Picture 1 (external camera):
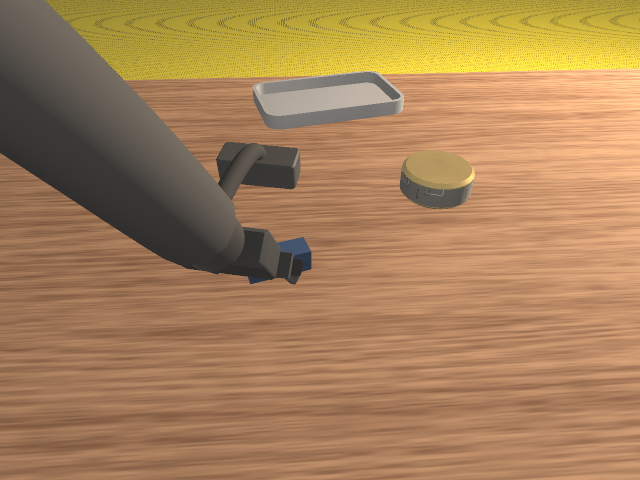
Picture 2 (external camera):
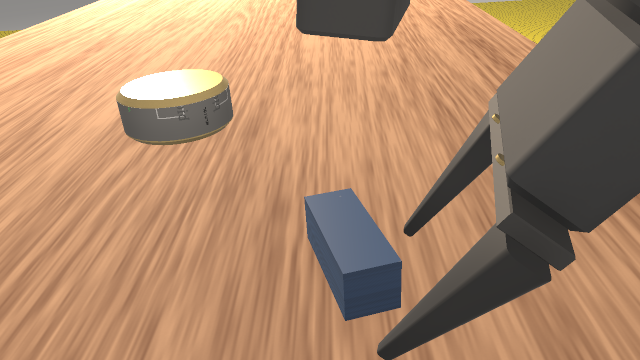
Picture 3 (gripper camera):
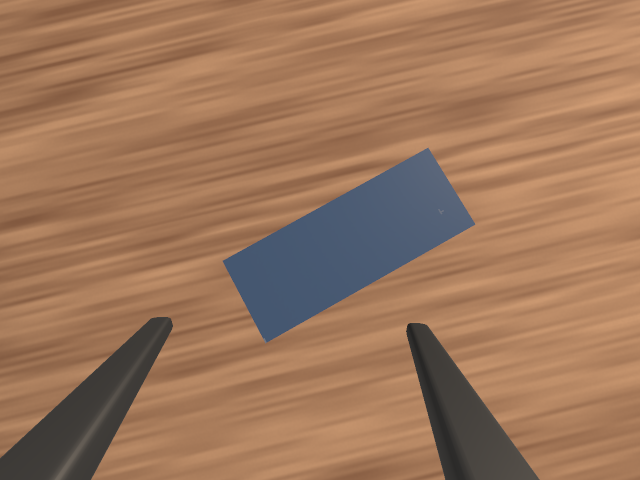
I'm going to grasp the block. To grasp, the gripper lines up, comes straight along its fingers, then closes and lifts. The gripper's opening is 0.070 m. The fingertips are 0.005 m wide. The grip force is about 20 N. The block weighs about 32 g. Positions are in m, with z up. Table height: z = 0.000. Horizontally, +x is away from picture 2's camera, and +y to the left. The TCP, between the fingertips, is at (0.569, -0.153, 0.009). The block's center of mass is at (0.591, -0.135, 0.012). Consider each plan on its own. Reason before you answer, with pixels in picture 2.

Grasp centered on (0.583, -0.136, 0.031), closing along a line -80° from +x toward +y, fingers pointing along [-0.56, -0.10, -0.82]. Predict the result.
Open fingertips: (266, 234) and (430, 209)
Their height above the table: 0.031 m
Way in: clear.
Between the pads: nothing. They close 0.007 m short of it.
Answer: The fingers miss it, and close on air.

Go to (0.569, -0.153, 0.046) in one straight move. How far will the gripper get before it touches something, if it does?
Path of the gripper's tip: (396, 283) to (398, 204)
Height above the table: 0.009 m to 0.046 m
Nothing is in the way.
Answer: All the way

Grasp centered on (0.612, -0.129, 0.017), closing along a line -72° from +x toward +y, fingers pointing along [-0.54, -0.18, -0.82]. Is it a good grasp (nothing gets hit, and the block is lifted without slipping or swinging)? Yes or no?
Open fingertips: (261, 229) and (399, 198)
Their height above the table: 0.017 m
Way in: clear.
The fingers overlap it by 0.010 m from their tips.
Width at the pads: 0.023 m
Once gripped, the pads press on it head-on.
Weight: about 32 g
Center of mass: (348, 247)
The pads can hold that.
Answer: Yes

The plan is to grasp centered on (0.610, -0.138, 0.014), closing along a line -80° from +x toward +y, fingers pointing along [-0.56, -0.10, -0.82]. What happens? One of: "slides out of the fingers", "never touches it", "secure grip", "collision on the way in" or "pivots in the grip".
Open fingertips: (279, 231) and (422, 210)
Their height above the table: 0.014 m
Way in: clear.
The fingers overlap it by 0.014 m from their tips.
Width at the pads: 0.024 m
Once gripped, the pads press on it head-on.
Weight: about 32 g
Center of mass: (348, 247)
The pads can hold that.
Answer: secure grip

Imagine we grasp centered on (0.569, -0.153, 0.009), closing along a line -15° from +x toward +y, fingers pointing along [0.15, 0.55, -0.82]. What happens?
Open fingertips: (383, 347) and (406, 235)
Their height above the table: 0.009 m
Way in: clear.
The fingers overlap it by 0.007 m from their tips.
They only catch its edge, so the first finger pushes it aside.
Answer: A finger catches its edge, and pushes it aside.

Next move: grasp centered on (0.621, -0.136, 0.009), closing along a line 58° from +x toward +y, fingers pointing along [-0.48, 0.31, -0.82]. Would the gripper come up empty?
Open fingertips: (291, 200) and (414, 234)
Their height above the table: 0.009 m
Way in: clear.
The fingers overlap it by 0.010 m from their tips.
They meet a corner or a slope.
That's too steep for friction to hold.
Answer: Yes.

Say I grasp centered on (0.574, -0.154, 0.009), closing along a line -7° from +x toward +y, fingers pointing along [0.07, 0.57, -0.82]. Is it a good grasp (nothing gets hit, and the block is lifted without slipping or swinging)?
Open fingertips: (397, 337) and (395, 228)
Their height above the table: 0.009 m
Way in: clear.
The fingers overlap it by 0.007 m from their tips.
They meet a corner or a slope.
That's too steep for friction to hold.
Answer: No

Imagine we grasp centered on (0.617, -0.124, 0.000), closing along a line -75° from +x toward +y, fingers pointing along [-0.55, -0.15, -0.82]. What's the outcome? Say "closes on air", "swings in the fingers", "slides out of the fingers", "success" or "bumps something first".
Open fingertips: (255, 251) and (389, 223)
Their height above the table: 0.000 m
Way in: a finger hits the table at (394, 221).
Answer: bumps something first
